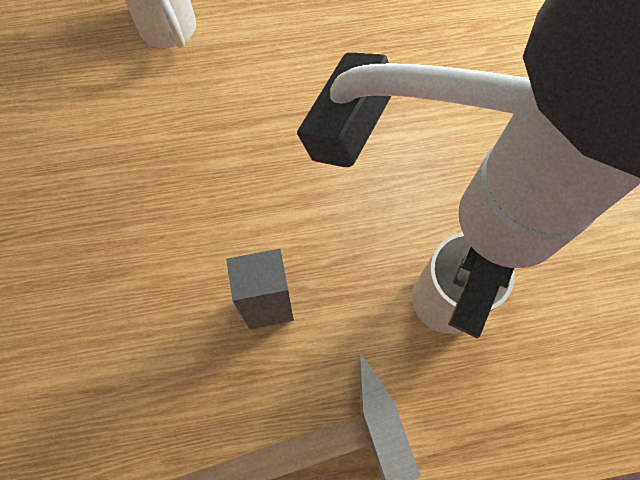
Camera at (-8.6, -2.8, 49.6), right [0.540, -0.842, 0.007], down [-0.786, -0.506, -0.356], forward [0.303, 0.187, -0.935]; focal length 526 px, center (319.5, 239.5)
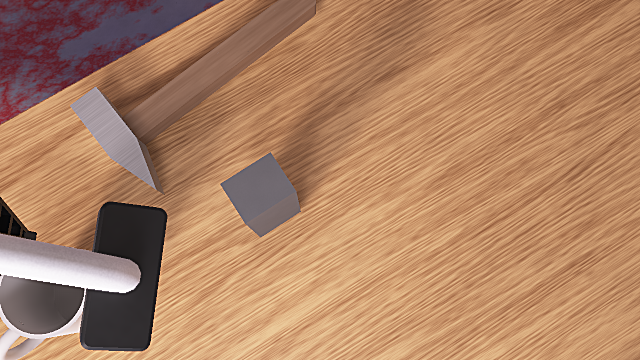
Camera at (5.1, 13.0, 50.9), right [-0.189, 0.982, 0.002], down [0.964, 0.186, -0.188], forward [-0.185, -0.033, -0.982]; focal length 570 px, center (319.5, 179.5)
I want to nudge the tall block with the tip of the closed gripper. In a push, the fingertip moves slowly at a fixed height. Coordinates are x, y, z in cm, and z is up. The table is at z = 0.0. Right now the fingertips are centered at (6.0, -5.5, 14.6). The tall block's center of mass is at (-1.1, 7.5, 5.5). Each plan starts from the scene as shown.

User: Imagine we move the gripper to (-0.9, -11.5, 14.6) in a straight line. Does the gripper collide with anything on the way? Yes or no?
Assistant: No

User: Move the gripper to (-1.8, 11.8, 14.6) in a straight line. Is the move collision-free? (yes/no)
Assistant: yes

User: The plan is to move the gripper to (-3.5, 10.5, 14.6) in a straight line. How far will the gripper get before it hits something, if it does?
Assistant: All the way
